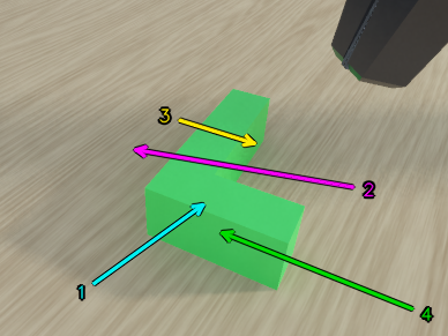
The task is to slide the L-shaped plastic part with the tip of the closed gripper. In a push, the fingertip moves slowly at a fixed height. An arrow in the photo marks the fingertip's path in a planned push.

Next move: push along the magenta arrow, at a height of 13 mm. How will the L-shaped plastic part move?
It slides, and turns counterclockwise by about 35° (seen from above).
